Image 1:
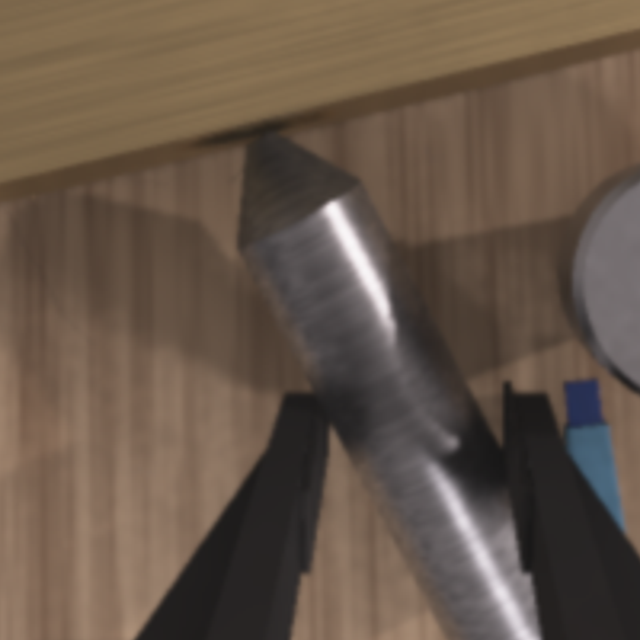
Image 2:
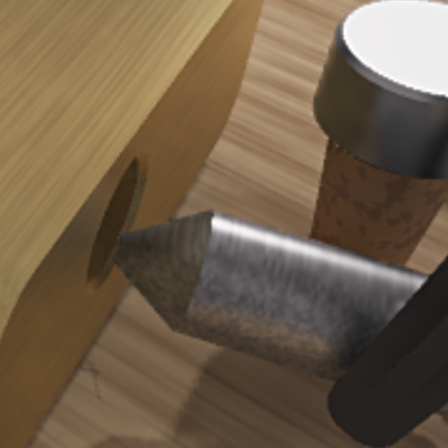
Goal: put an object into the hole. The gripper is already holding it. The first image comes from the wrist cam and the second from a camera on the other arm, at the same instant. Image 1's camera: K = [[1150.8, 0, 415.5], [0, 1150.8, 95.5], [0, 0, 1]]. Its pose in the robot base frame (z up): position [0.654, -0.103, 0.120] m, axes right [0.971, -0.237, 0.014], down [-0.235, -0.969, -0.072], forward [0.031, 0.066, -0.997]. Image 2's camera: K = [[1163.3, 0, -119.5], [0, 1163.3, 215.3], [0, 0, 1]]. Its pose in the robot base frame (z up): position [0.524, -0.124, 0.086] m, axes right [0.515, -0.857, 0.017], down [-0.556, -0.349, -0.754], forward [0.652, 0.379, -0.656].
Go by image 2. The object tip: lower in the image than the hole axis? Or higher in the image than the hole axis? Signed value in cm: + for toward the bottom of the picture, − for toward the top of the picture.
+0.31
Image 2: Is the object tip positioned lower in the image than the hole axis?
Yes
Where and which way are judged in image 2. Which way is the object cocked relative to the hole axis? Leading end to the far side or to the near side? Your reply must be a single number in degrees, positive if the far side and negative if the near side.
-15
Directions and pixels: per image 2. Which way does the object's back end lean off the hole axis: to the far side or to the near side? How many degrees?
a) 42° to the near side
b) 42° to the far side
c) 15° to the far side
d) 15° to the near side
c
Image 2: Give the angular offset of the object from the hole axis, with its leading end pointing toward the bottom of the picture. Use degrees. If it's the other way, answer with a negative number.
+4
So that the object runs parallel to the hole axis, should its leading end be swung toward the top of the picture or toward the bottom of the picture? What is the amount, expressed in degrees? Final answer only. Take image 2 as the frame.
Up, 4°
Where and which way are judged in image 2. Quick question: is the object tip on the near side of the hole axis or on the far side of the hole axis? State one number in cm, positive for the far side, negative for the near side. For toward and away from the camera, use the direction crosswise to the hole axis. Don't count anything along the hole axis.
+0.19
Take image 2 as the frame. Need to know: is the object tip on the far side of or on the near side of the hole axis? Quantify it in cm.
Far side, 0.19 cm
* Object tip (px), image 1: (259, 138)
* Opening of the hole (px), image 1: (259, 130)
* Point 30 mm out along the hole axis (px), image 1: (319, 383)
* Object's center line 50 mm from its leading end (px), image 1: (450, 498)
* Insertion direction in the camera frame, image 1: [-0.24, -0.97, 0.07]
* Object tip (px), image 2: (117, 247)
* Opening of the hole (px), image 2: (118, 223)
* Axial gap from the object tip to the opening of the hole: 0.07 cm
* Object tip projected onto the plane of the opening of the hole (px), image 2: (112, 245)
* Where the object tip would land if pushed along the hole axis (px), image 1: (258, 132)
